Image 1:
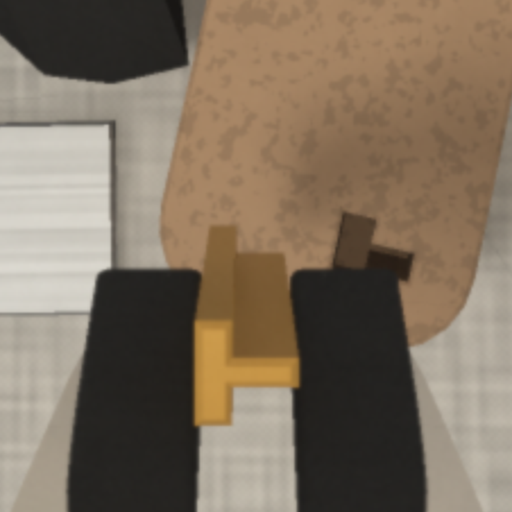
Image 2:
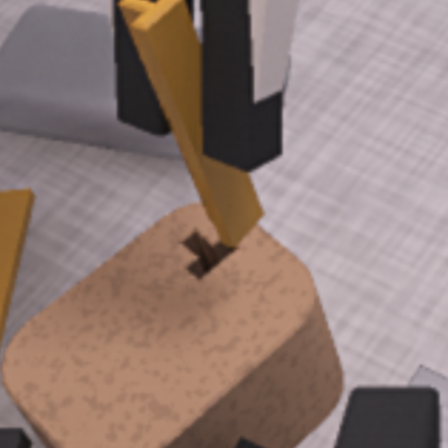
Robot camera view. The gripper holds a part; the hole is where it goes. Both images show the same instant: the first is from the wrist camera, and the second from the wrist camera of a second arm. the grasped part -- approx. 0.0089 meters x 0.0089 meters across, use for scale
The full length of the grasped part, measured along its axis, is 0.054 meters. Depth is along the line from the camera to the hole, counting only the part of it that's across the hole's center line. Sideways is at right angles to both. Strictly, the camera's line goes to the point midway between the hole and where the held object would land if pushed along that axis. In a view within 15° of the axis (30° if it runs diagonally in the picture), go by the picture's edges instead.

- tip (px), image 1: [246, 262]
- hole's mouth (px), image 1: [373, 259]
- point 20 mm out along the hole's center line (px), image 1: [370, 279]
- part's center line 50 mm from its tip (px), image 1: [246, 362]
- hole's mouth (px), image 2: [203, 248]
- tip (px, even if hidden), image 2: [232, 226]
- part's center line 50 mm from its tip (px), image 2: [150, 23]
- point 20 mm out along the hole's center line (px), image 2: [177, 188]
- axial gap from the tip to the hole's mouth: 19.6 mm
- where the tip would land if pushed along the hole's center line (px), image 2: [254, 284]
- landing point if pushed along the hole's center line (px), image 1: [260, 244]
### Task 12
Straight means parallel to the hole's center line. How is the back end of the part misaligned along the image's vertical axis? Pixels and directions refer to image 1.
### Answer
Tilted down
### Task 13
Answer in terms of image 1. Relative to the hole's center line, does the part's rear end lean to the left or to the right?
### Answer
right
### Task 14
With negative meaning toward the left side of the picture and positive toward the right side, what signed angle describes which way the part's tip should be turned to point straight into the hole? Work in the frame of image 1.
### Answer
+5°
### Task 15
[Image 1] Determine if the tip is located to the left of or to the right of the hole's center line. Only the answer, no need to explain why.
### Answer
left
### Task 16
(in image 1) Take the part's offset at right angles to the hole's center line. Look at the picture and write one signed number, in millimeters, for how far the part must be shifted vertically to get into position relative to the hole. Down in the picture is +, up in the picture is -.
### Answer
+1.7 mm
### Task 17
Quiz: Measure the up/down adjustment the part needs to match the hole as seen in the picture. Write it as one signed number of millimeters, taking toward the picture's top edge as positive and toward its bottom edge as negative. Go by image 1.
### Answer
-1.7 mm
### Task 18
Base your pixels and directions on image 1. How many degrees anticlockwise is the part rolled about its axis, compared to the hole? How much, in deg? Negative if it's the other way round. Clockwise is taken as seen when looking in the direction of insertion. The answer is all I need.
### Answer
+12
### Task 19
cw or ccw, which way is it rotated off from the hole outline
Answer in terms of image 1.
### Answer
ccw
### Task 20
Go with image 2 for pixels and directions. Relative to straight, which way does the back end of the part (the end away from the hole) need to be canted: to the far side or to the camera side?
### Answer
Camera side
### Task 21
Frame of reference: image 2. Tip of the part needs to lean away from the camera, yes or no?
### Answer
Yes
